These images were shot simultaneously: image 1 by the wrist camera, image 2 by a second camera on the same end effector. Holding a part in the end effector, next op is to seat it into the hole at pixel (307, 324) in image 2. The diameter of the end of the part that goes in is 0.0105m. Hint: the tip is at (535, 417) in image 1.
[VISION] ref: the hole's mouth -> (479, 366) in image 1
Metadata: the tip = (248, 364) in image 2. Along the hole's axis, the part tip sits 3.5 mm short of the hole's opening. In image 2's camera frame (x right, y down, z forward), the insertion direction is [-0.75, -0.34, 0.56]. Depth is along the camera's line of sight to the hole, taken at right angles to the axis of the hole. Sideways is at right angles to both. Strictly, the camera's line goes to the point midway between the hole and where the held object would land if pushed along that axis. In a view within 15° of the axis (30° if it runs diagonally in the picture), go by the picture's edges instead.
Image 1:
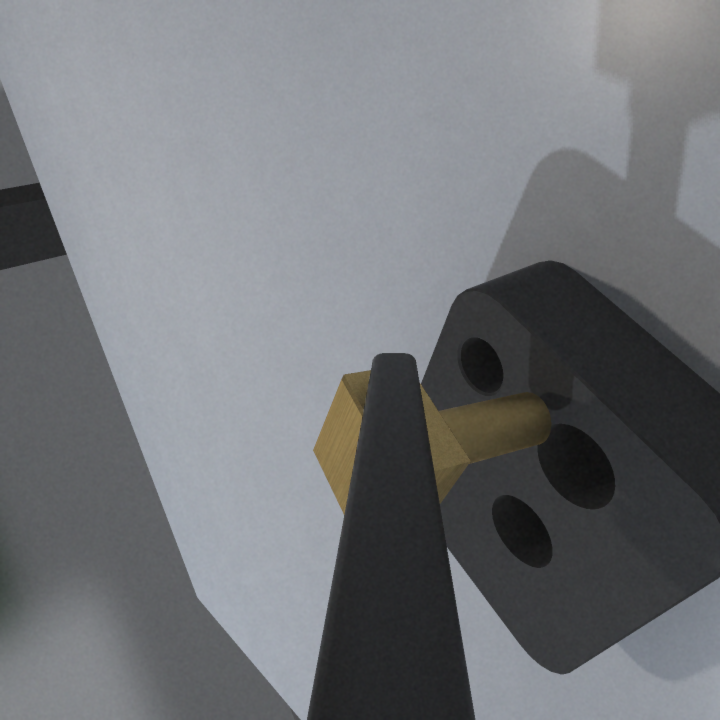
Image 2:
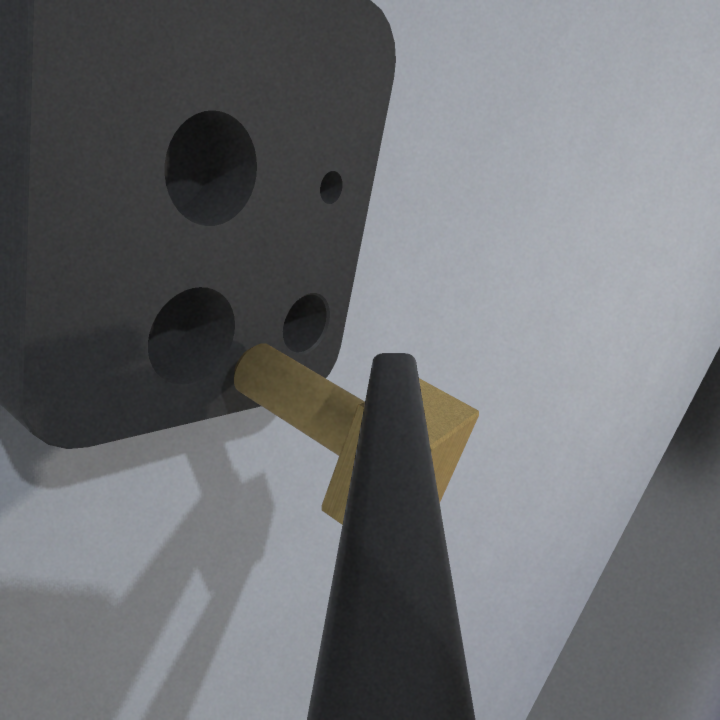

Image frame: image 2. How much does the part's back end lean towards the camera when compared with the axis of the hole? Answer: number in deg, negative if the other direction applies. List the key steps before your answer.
Tip at (248, 364)
30 mm back along its center line: (375, 442)
If it were straight, that would be at (366, 428)
The difference has a component of 17.6 px further from the camera
At about 3.02 px/mm, that's 17.6 / 3.02 = 5.8 mm
Its back end leans asin(5.8 / 30) = 11° that way, so its tip points nearer to the camera
=> -11
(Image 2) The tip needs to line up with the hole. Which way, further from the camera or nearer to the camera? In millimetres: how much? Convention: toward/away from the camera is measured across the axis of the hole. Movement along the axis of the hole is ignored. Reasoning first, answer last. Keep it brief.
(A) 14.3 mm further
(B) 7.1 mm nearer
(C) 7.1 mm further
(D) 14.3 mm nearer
Image 2: tip at (248, 364), hole at (307, 324)
Image 1: tip at (535, 417), hole at (479, 366)
Let g be the gap along the axis, d the offset away from image 2's camera, and s the offset downward in image 2
s ≈ 12.6 mm
In image 2 it looks -7.1 mm out along the axis: 0.76 g + 0.65 d - 0.04 s = -7.1
In image 1 it looks 13.8 mm across the axis (down is positive): -1.0 d - 0.04 s = 13.8
Solving: g = 3.6 mm, d = -14.3 mm
=> A
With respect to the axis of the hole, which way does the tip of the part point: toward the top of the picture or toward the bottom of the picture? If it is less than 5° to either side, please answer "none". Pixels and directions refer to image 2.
none
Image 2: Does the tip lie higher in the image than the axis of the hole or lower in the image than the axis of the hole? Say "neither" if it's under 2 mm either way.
lower
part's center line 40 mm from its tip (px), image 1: (362, 460)
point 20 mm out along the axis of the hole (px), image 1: (409, 398)
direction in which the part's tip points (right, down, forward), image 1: [0.86, -0.13, 0.50]
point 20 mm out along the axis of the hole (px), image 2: (378, 356)
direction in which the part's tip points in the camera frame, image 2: [-0.80, -0.45, 0.40]
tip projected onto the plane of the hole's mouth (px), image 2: (237, 358)
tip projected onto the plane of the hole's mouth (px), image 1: (547, 410)
